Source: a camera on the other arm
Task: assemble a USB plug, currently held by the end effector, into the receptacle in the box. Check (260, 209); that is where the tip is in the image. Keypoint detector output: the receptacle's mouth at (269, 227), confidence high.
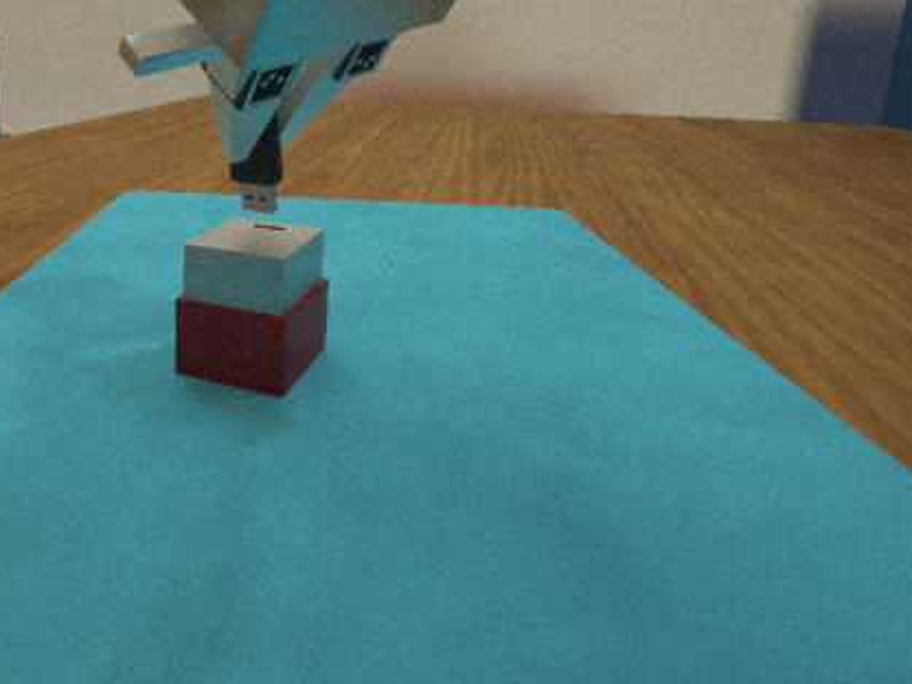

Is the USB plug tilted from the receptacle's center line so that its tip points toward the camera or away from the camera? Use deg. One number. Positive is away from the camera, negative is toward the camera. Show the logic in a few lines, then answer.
If it were straight, the USB plug would be seen about 77° from end-on
It's seen about 62° from end-on
Its tail end leans 77 - 62 = 15° toward the camera, so its tip points away from the camera
=> 15

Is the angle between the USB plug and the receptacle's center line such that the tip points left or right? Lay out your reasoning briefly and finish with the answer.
Tip at (260, 209)
20 mm back along its center line: (254, 158)
If it were straight, that would be at (262, 153)
The difference has a component of 7.0 px left
At about 2.92 px/mm, that's 7.0 / 2.92 = 2.4 mm
Its tail end leans asin(2.4 / 20) = 7° that way, so its tip points right
=> Right
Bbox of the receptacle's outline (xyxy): [250, 223, 288, 231]

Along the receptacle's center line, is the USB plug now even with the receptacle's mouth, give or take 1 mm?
No
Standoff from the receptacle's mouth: 6.8 mm
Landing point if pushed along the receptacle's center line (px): (260, 228)
